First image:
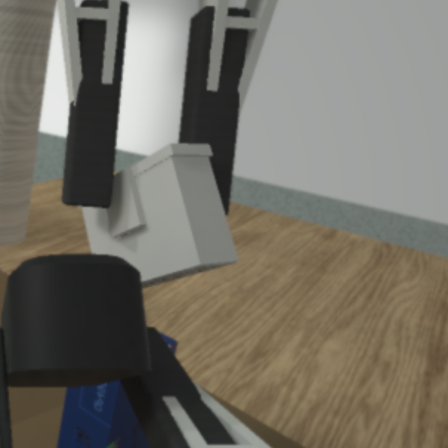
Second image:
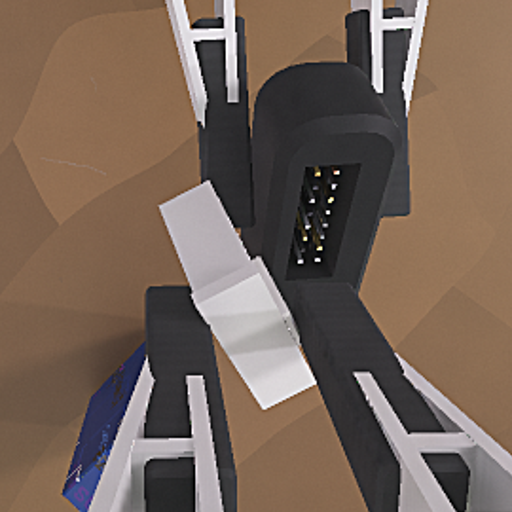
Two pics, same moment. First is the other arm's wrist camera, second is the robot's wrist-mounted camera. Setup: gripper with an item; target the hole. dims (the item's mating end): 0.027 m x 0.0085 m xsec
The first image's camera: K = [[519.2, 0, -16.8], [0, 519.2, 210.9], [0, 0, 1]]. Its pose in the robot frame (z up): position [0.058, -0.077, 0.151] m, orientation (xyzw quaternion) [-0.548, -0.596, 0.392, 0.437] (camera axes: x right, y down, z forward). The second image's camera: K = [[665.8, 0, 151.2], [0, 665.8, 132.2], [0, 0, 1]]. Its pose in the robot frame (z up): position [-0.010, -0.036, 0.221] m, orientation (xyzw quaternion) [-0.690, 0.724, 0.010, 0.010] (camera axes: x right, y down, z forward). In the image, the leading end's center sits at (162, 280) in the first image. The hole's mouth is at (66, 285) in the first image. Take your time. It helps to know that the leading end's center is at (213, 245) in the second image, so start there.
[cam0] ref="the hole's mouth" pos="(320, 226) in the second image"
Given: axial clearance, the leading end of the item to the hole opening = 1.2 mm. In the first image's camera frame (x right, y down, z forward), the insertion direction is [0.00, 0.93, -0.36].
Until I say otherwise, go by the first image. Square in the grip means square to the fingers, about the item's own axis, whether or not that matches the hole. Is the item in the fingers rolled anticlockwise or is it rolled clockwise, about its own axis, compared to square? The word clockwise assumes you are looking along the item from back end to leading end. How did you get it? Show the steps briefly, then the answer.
Across its leading end, its midline runs from (144, 282) to (180, 278)
Square in the fingers, that would run from (139, 284) to (185, 277)
So it's rolled about 23° anticlockwise
=> Anticlockwise

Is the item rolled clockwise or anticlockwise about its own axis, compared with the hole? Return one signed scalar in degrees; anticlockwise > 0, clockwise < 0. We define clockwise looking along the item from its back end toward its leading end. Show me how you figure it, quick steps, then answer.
Across its leading end, its midline runs from (144, 282) to (180, 278)
Matched to the hole, that would run from (140, 284) to (185, 277)
So it's rolled about 23° anticlockwise
=> 23

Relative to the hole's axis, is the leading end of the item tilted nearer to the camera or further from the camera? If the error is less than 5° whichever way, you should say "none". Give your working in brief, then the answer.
Leading end at (162, 280)
20 mm back along its center line: (137, 178)
If it were straight, that would be at (149, 181)
The difference has a component of 5.3 px nearer to the camera
At about 2.08 px/mm, that's 5.3 / 2.08 = 2.5 mm
Its back end leans asin(2.5 / 20) = 7° that way, so its leading end points further from the camera
=> Further

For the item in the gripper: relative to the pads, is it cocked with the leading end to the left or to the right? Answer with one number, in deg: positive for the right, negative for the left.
13

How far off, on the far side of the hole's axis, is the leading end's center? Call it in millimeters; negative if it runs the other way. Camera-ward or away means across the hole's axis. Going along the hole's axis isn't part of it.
5.8

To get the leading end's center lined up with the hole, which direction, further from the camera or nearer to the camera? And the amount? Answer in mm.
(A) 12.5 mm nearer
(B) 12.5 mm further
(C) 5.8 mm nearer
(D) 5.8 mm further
C

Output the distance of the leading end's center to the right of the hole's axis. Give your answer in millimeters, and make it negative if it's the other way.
16.9

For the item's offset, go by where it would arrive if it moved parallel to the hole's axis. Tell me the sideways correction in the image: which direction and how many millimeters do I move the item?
Left, 16.9 mm

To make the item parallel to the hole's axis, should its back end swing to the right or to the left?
Right

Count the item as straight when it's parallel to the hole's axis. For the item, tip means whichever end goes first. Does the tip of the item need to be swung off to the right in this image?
No.
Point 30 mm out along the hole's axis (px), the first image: (58, 138)
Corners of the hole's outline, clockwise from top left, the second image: (305, 167), (361, 163), (332, 277), (284, 281)
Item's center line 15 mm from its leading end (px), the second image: (246, 316)
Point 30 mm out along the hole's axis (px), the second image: (386, 397)
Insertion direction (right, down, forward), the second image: [-0.09, -0.63, 0.77]
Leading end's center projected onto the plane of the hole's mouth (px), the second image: (212, 240)
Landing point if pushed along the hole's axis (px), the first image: (163, 287)
